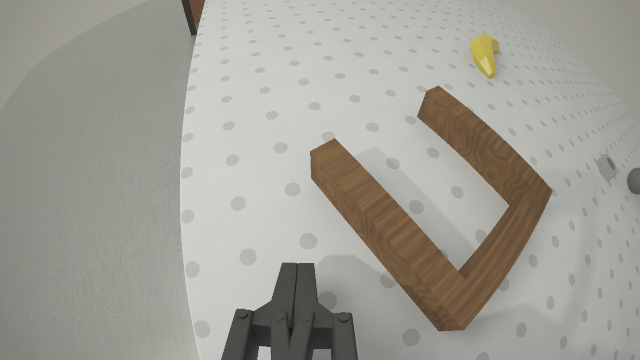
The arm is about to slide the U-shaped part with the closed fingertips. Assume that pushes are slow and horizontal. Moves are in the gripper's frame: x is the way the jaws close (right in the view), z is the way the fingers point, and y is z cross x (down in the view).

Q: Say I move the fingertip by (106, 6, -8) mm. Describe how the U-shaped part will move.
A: It slides, and turns counterclockwise by about 20° (seen from above).

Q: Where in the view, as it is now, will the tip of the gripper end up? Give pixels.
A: (478, 279)

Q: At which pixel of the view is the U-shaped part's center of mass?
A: (462, 201)

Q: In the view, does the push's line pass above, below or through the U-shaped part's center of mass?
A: Below it
